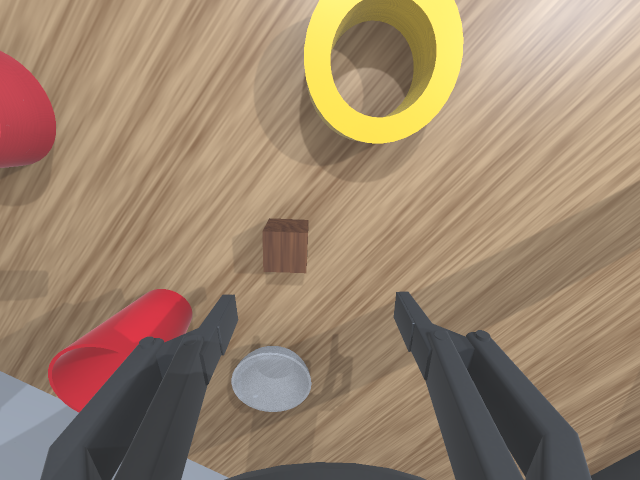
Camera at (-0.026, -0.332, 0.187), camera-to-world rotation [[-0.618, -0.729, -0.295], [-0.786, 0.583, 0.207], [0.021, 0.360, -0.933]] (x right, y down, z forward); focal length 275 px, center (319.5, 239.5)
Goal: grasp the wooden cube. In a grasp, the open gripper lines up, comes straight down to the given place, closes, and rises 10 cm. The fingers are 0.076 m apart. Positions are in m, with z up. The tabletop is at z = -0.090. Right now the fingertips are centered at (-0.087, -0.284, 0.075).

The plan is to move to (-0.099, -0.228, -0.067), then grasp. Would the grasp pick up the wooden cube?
Yes.
